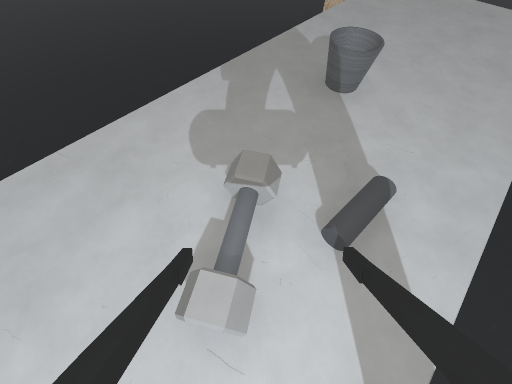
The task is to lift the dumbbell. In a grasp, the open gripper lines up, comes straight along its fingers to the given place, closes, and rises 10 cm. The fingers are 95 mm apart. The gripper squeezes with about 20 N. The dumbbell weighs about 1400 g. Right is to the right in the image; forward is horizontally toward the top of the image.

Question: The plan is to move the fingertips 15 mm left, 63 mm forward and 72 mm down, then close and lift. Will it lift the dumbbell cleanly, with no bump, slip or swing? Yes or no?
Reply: No

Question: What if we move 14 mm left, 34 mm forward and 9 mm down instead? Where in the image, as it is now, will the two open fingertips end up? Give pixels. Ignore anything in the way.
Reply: (183, 212) and (311, 212)

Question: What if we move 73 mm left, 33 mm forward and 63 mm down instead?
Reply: (135, 239) and (236, 239)

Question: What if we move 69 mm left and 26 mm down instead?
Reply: (105, 265) and (237, 264)

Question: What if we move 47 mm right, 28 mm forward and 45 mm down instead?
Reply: (263, 238) and (372, 238)

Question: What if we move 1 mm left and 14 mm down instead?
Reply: (196, 261) and (334, 259)

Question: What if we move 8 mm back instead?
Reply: (190, 267) and (345, 266)

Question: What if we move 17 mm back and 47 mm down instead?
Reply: (203, 295) and (326, 294)

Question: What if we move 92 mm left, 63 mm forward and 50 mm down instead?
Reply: (117, 204) and (217, 204)
